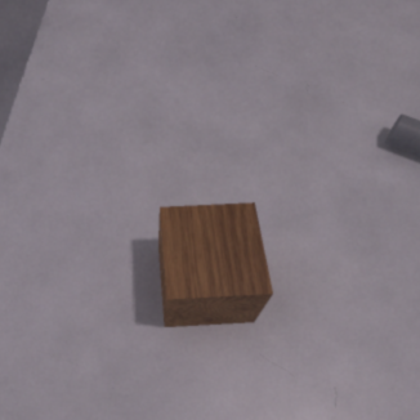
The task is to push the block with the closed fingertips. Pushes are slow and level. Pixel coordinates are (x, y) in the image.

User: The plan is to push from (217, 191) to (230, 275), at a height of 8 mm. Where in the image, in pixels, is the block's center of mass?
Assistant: (208, 266)

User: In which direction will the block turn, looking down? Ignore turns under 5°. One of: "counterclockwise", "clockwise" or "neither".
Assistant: clockwise
